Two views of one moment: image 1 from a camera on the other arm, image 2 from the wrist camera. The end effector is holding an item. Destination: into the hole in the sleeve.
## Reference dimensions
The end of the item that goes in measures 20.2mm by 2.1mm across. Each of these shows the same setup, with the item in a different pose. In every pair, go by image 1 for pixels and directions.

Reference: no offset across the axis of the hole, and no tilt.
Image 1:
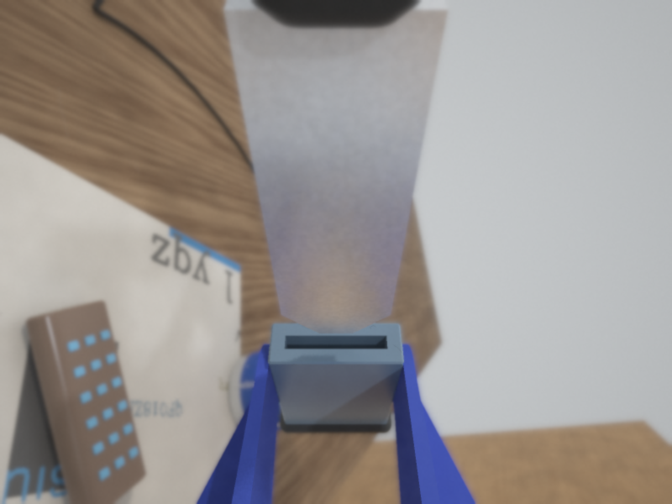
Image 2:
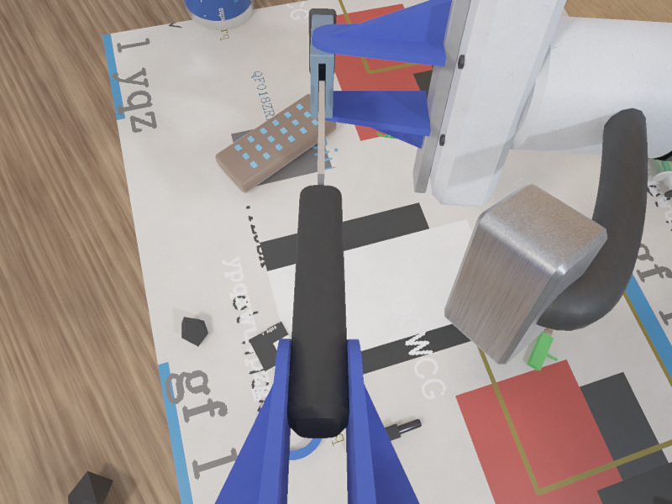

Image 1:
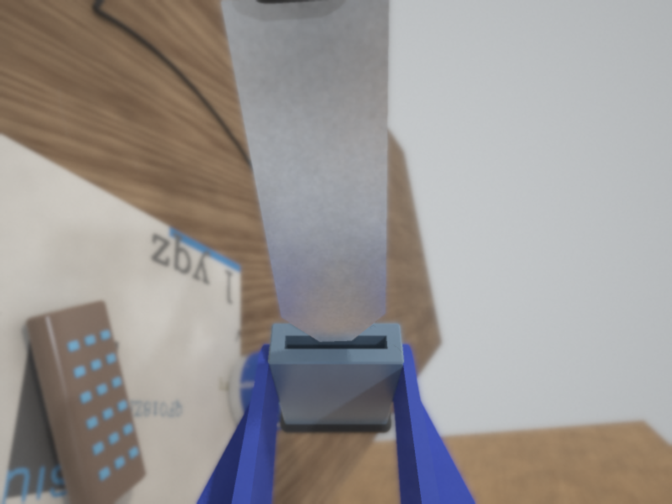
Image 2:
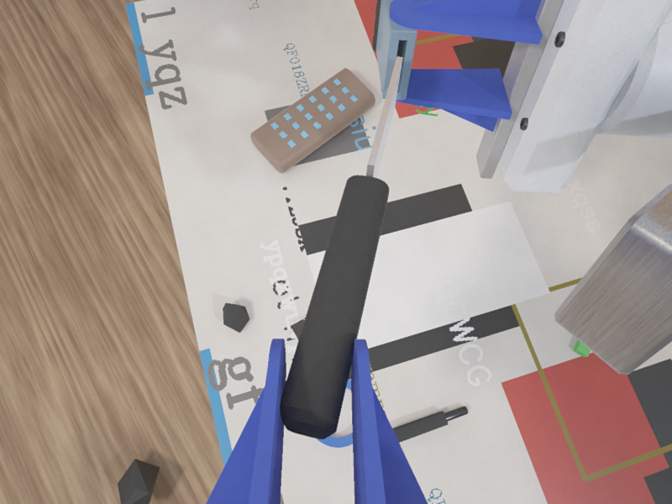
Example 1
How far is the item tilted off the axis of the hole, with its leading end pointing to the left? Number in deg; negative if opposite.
-3
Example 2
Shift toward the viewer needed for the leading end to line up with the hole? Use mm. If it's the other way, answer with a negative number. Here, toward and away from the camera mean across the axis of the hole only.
0.0
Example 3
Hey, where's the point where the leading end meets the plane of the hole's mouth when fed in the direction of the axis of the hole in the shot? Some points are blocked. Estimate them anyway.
[335, 342]
